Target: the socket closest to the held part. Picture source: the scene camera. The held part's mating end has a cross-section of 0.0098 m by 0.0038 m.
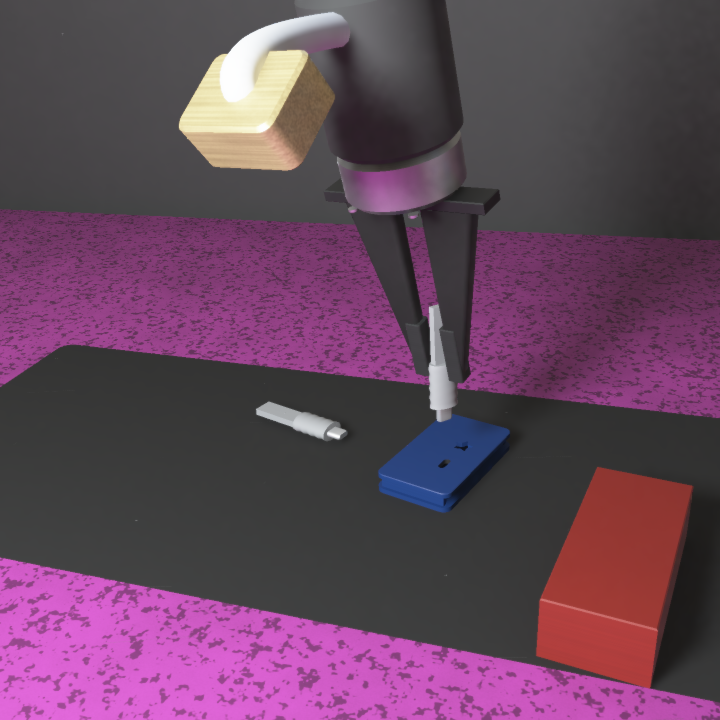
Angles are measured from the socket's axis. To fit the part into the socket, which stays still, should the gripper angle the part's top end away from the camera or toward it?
Angle the top end 3.1 degrees toward the camera.

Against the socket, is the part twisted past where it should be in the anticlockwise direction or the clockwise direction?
clockwise

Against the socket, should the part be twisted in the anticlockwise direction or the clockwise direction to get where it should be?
anticlockwise

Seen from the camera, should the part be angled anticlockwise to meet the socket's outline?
Yes

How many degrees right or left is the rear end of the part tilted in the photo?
1.9° left.

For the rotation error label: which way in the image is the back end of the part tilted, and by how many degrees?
Left, 1.9°

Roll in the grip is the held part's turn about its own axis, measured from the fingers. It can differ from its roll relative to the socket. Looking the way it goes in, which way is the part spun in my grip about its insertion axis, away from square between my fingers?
Clockwise
